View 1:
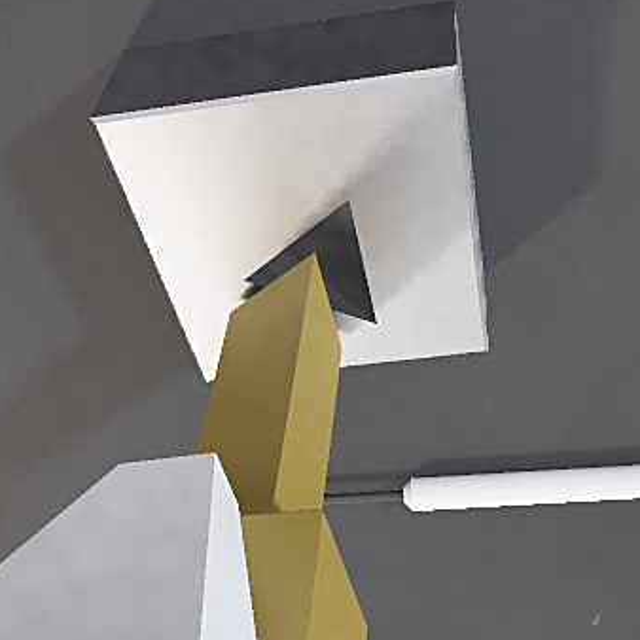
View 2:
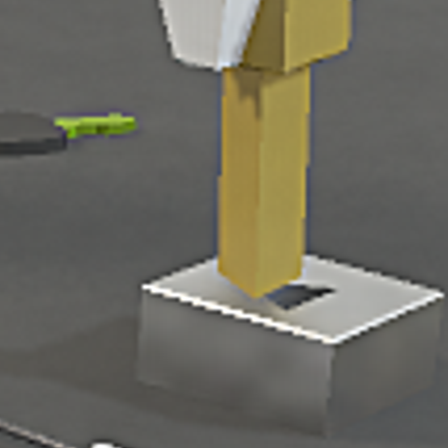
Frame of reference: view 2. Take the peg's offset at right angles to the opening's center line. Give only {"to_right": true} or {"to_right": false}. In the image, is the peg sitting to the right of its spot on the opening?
{"to_right": false}
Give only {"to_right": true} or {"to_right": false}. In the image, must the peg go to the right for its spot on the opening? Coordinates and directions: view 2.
{"to_right": true}
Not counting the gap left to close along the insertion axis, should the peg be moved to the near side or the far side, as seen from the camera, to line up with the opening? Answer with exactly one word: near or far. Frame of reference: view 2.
far
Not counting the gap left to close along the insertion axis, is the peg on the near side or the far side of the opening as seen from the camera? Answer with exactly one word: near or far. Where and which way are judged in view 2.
near
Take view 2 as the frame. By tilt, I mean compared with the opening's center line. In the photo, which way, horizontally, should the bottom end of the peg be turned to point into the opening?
Left
